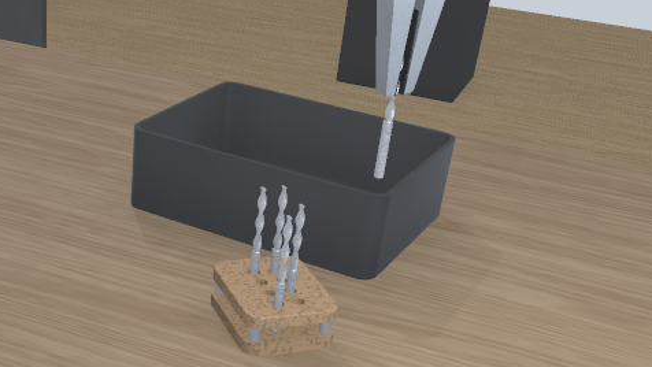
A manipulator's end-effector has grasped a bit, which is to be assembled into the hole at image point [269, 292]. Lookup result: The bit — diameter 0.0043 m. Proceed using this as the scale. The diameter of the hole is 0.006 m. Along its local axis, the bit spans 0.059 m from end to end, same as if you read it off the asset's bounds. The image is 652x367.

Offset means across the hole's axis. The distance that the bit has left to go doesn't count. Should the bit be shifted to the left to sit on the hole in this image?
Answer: Yes
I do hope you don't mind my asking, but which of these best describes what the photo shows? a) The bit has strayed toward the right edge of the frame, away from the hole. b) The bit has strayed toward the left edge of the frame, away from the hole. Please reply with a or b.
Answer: a
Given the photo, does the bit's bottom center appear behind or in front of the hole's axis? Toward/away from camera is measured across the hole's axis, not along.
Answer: behind
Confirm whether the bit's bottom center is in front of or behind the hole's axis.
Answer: behind
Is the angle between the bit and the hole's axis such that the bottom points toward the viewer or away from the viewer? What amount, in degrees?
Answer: toward, 2 degrees
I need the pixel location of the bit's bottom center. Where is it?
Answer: (378, 177)
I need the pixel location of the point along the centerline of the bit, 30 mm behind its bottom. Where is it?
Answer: (389, 113)
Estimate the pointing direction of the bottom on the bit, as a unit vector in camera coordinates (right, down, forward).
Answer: [-0.05, 0.87, 0.49]
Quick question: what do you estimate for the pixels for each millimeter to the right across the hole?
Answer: 2.1
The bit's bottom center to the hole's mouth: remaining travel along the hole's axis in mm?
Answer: 58.1 mm
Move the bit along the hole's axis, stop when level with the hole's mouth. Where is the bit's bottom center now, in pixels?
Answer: (358, 288)
